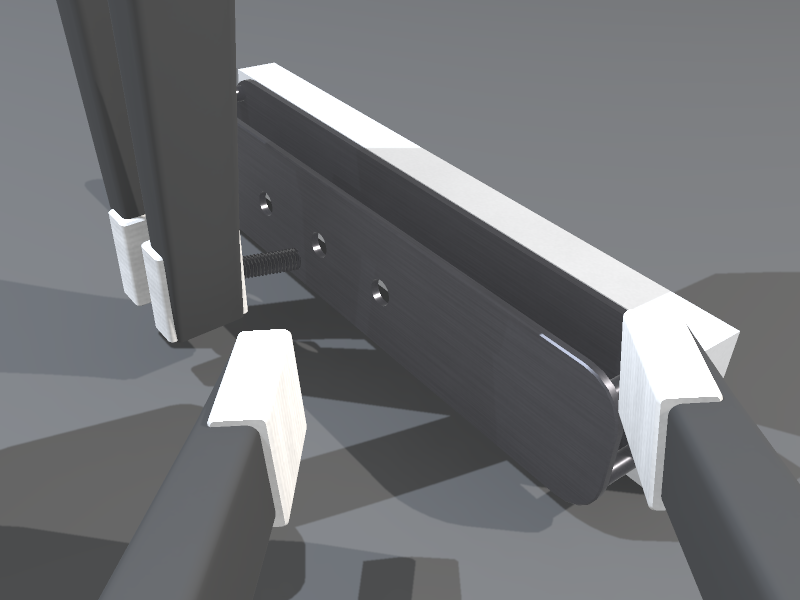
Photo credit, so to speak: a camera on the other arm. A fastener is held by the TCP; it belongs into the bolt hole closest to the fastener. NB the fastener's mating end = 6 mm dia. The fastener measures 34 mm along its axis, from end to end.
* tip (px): (296, 258)
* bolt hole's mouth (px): (318, 244)
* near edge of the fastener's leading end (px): (300, 257)
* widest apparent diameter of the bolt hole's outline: 27 px
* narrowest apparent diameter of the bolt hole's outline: 13 px
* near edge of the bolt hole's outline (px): (325, 242)
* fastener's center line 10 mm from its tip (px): (260, 264)
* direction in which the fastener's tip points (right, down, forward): [0.88, -0.18, 0.44]
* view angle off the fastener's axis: 70°
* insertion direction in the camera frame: [0.78, -0.31, 0.54]
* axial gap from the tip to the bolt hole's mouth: 7.9 mm
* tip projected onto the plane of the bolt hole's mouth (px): (322, 250)
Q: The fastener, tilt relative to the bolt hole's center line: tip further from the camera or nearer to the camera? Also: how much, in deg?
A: 7° nearer
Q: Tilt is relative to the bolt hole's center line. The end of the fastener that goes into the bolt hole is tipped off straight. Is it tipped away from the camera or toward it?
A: toward
